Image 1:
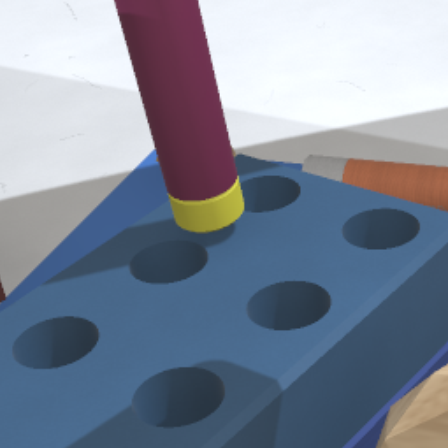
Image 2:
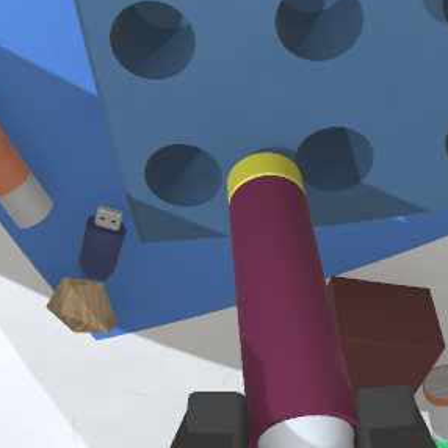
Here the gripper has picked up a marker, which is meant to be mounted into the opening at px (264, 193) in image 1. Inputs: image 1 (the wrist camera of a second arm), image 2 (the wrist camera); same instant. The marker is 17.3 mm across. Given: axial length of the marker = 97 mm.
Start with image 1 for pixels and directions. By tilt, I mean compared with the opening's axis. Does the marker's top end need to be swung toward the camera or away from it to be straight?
The top end needs to be swung away from the camera.

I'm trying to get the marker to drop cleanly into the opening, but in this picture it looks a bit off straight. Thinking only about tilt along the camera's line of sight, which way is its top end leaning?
Toward the camera

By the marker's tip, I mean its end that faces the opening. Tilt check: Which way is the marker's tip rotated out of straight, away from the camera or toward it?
The tip is rotated 3° away from the camera.

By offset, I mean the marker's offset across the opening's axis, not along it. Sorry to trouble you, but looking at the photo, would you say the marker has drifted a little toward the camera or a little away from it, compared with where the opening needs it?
toward

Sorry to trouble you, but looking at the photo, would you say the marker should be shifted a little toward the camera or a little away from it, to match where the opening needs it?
away

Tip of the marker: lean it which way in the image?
Left

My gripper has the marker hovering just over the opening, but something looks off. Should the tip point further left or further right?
Further left.

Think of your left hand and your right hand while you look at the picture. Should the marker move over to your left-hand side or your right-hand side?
It should move over to the right-hand side.
